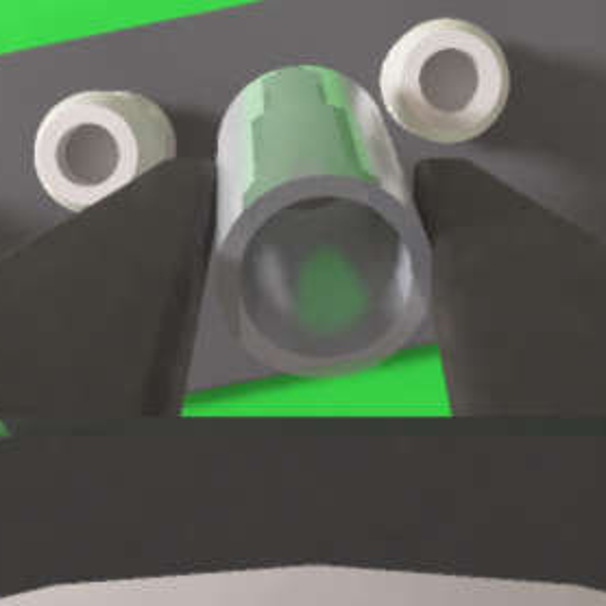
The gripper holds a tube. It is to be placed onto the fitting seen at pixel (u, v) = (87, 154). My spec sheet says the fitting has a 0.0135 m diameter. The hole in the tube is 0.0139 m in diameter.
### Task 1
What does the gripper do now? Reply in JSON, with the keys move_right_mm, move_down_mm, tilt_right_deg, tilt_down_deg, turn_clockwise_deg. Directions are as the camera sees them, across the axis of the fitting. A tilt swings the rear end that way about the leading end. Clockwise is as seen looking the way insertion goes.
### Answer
{"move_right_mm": -22.8, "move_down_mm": 0.9, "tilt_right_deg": -4, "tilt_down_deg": -16, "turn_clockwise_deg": 0}
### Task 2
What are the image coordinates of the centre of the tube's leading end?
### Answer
(302, 146)
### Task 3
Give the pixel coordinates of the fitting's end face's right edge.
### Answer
(137, 154)
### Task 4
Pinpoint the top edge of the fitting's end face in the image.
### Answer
(88, 104)
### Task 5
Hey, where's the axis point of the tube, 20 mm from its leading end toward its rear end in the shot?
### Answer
(314, 215)
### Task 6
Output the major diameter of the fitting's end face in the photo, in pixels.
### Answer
100
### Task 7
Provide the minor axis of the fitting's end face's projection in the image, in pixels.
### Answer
99
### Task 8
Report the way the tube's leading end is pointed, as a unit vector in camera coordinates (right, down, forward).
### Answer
[-0.06, -0.23, 0.97]
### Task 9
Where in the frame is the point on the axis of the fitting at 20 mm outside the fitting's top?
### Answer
(49, 163)
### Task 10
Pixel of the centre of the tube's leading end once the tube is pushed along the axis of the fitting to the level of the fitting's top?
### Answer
(303, 145)
